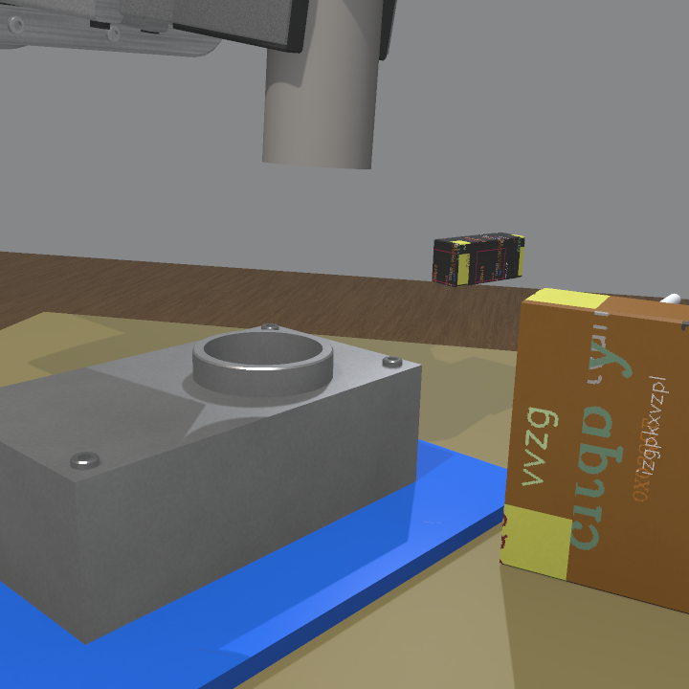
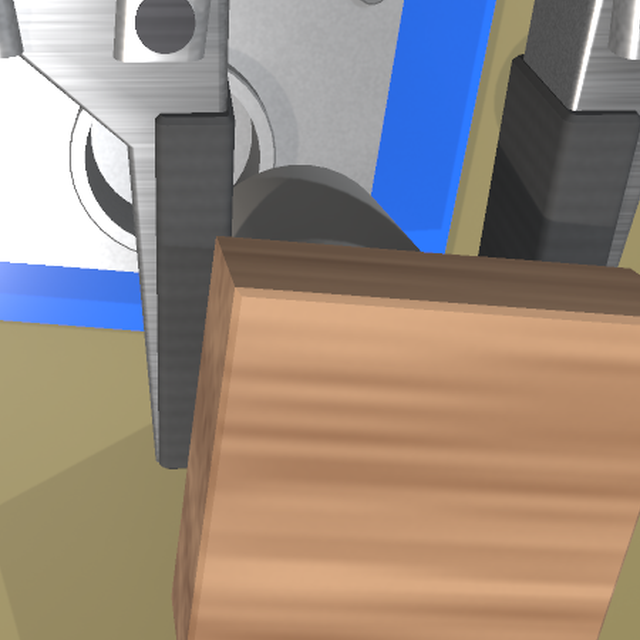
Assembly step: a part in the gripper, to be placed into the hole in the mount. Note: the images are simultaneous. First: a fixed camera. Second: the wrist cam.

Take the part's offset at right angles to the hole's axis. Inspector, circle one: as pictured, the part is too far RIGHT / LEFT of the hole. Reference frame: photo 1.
Right
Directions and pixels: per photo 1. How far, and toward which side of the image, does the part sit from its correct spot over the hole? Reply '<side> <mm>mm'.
right 12mm
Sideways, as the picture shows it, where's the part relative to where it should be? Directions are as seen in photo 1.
Too far right
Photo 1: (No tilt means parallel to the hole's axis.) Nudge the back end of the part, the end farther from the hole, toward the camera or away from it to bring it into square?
Toward the camera
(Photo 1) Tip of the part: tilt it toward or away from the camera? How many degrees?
Away, 2.8°
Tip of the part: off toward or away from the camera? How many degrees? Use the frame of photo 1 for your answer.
Toward, 2.8°
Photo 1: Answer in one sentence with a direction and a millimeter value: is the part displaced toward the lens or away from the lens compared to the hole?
It is displaced 10 mm away from the lens.
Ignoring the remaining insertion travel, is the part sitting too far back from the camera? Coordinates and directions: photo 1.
Yes.
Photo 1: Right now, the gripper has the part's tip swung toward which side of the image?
Left
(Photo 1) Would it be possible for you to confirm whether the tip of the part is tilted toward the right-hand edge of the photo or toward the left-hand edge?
It is tilted toward the left-hand edge.
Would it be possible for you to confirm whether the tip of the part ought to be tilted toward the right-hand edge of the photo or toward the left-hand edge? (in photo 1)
It ought to be tilted toward the right-hand edge.
